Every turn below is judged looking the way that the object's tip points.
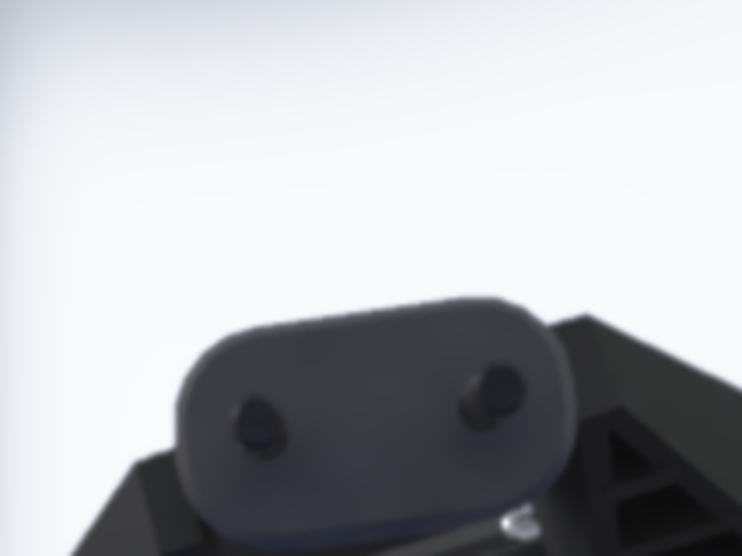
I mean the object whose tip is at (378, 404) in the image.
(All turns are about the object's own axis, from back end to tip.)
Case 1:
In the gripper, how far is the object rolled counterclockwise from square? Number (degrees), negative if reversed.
+10
